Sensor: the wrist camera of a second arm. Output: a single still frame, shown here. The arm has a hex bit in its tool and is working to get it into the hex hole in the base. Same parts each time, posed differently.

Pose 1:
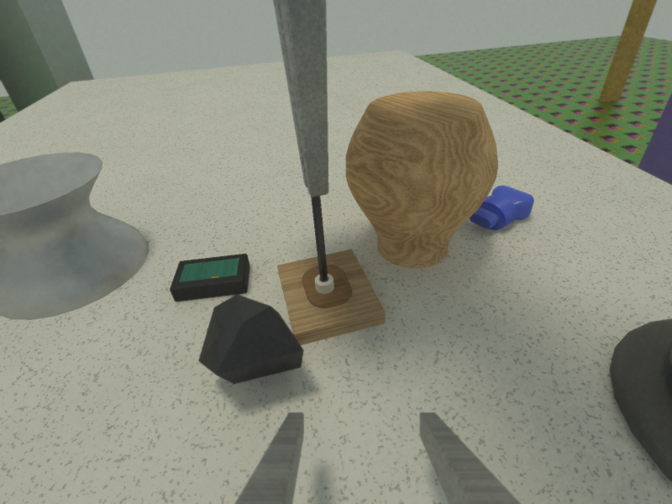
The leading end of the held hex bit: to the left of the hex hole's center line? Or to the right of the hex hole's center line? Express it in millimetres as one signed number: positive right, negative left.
0
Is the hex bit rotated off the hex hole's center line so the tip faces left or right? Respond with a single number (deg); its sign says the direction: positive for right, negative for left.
0
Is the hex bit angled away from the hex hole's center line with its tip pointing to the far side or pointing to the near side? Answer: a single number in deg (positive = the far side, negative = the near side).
0

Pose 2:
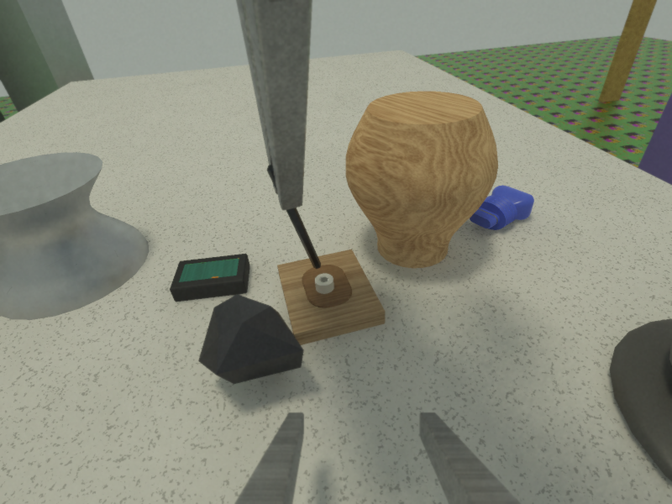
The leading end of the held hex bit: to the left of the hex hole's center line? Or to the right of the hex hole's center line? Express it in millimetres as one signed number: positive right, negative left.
-3
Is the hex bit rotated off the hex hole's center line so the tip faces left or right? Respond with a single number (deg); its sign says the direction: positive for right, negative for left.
10
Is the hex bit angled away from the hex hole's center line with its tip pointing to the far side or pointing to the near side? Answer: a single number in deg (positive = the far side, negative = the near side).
18

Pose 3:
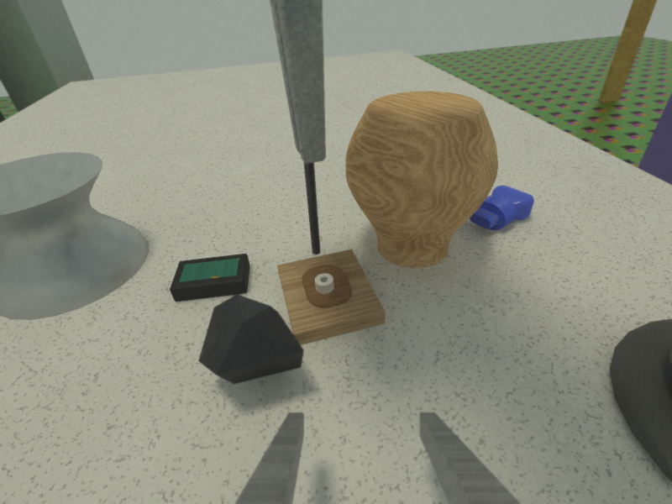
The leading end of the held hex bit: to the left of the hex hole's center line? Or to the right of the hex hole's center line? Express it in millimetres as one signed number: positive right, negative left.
-3
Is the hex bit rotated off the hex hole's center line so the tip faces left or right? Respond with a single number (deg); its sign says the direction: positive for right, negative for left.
-1
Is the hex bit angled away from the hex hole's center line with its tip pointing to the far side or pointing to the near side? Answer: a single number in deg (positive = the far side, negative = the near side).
9

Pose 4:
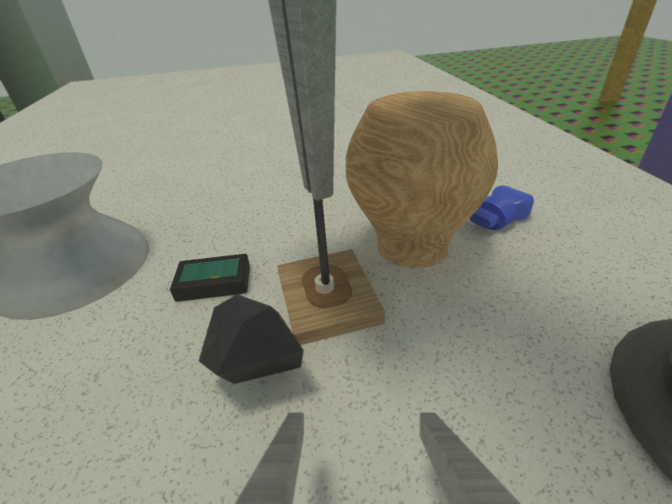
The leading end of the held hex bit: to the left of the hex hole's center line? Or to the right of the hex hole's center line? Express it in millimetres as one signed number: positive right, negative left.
1
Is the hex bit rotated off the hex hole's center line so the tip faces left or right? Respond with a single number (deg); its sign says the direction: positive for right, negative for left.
0
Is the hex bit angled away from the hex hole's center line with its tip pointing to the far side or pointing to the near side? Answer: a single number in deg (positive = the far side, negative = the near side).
0

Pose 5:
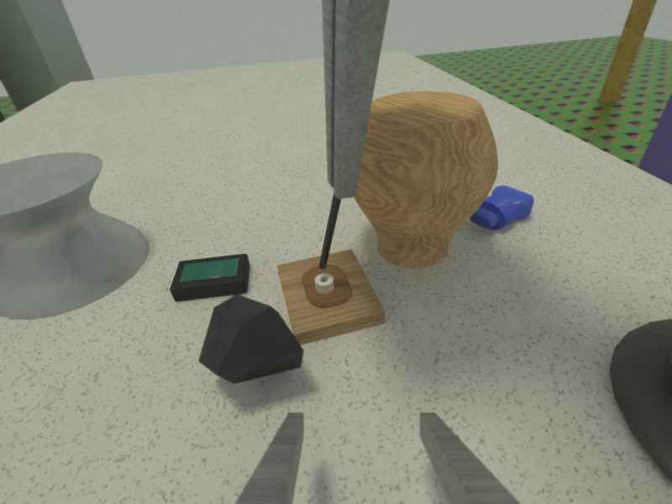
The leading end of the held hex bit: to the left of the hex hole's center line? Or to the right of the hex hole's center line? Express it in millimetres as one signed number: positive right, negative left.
0
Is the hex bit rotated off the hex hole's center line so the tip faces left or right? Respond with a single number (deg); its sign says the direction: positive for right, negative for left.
-12
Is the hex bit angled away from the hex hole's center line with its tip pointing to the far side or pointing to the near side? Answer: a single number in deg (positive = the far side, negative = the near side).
12

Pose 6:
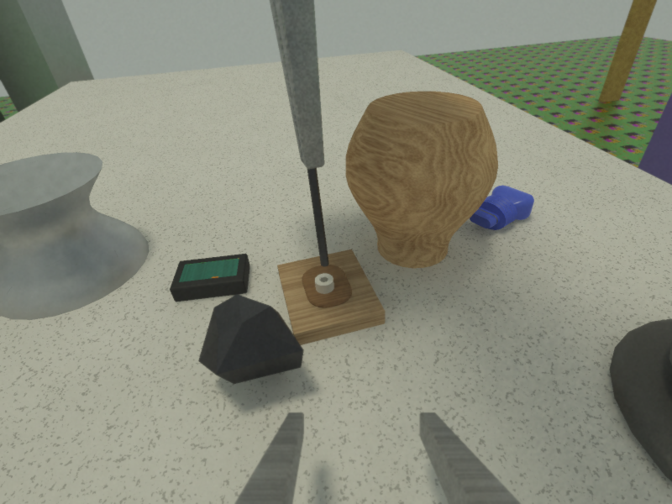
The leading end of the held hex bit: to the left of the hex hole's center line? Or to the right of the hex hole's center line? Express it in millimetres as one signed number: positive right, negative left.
1
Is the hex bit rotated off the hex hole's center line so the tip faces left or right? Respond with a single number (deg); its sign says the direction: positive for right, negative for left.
2
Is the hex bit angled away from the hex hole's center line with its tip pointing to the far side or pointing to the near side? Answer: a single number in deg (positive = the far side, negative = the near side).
-8

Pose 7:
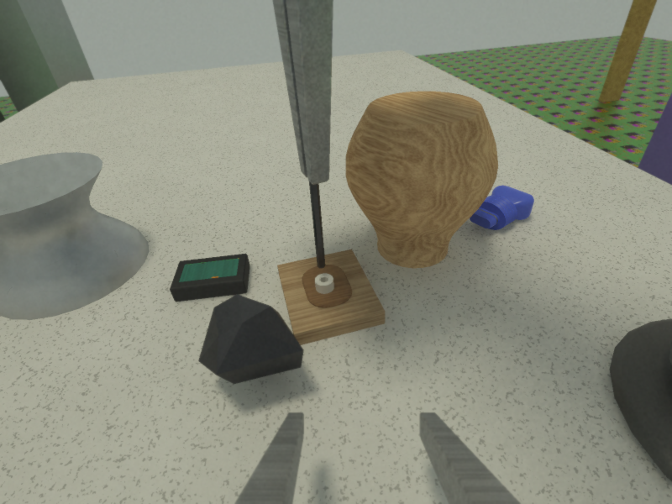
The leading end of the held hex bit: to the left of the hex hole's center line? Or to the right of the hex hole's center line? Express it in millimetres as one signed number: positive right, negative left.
-1
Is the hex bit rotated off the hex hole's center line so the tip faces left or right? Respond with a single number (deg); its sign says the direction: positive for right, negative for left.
-1
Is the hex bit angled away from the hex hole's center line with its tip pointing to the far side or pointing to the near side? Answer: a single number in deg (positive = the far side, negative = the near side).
3

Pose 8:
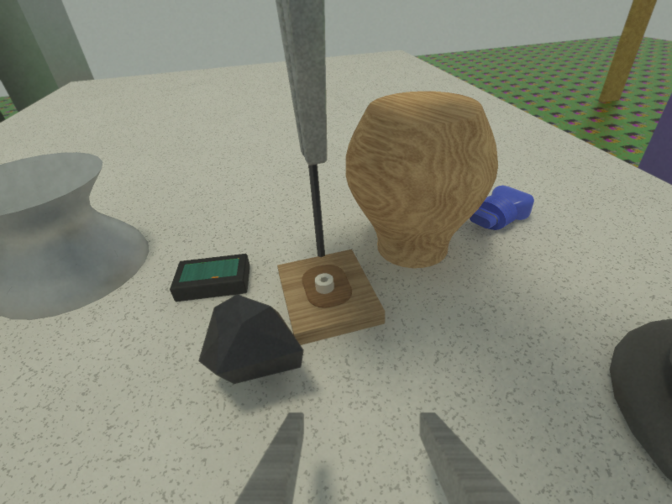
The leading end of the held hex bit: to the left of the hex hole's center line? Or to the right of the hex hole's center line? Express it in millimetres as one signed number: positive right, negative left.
0
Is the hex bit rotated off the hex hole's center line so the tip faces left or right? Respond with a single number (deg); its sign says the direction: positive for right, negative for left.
0
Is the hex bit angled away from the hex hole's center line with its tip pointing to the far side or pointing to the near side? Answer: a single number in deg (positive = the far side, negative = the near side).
2
